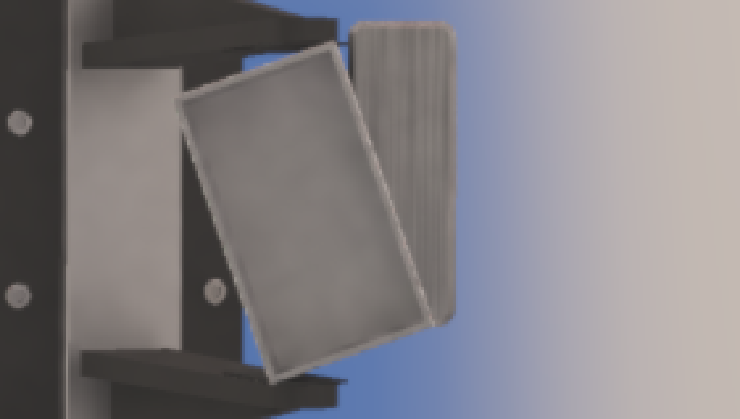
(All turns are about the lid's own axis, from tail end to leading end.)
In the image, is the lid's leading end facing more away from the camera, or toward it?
toward

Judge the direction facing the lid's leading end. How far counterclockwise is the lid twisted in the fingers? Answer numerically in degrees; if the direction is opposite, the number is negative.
19

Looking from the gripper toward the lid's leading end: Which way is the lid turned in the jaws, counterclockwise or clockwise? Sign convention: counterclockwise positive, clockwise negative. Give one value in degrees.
-19
